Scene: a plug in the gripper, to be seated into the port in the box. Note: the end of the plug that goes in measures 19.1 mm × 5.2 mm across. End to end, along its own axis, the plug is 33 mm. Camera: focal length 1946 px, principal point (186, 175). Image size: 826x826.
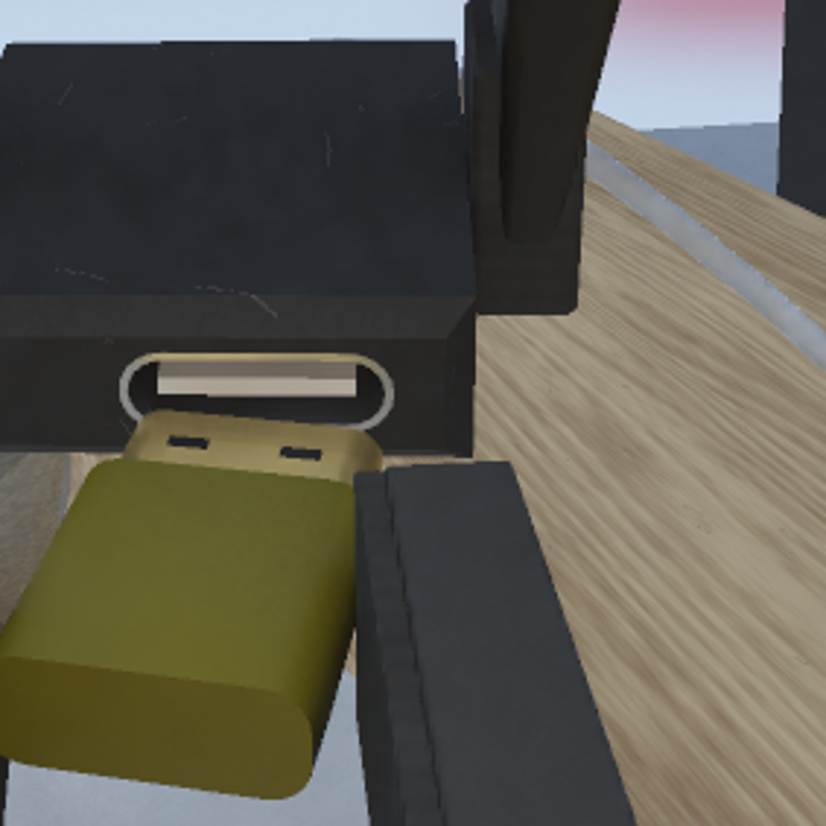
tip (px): (258, 446)
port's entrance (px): (255, 392)
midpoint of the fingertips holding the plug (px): (176, 606)
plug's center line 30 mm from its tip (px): (154, 696)
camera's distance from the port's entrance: 15.0 cm
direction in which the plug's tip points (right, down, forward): [0.25, -0.39, 0.89]
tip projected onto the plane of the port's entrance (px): (260, 418)
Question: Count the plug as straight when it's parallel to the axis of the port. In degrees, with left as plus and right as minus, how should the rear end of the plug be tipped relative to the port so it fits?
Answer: -9°
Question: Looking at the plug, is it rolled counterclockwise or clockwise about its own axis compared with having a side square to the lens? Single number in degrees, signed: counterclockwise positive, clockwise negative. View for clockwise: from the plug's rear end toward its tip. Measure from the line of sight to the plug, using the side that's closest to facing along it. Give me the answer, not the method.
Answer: 20
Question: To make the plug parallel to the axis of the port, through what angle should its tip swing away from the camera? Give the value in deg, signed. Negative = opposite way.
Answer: -3
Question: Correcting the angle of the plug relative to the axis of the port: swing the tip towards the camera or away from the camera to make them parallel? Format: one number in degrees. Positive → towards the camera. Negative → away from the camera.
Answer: 3
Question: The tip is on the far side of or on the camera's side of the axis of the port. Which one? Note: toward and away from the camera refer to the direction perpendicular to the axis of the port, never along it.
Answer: far side
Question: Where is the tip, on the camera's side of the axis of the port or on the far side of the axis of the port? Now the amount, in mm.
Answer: far side, 2.3 mm
